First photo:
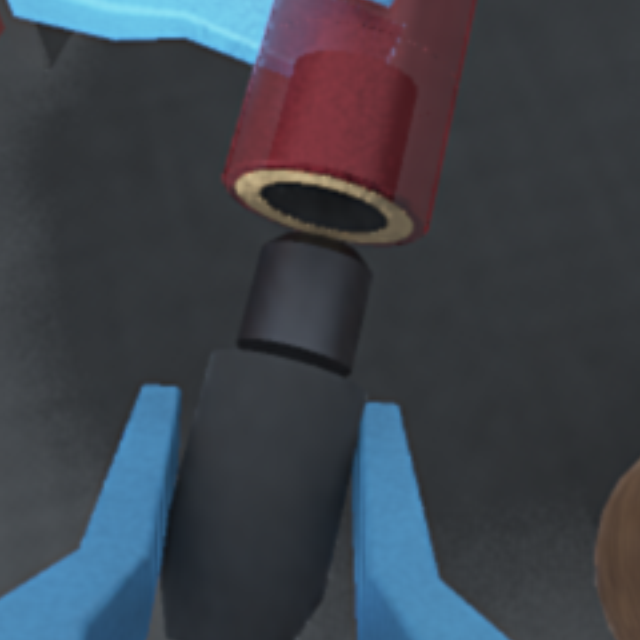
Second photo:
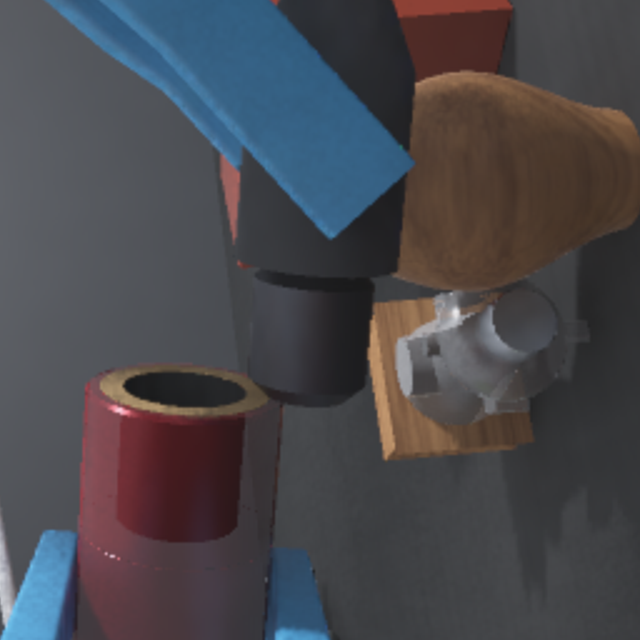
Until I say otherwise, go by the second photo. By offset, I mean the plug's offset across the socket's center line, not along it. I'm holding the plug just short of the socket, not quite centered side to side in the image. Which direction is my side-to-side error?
Rightward.

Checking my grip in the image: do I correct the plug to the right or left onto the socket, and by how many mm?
Left, 12.4 mm
